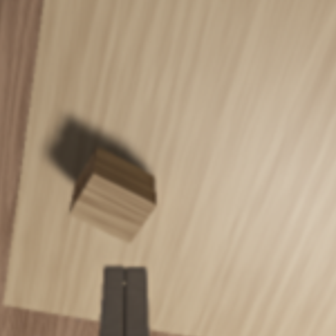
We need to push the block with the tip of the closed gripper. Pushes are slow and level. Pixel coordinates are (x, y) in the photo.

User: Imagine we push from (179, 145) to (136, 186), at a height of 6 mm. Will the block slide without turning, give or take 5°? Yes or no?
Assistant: No
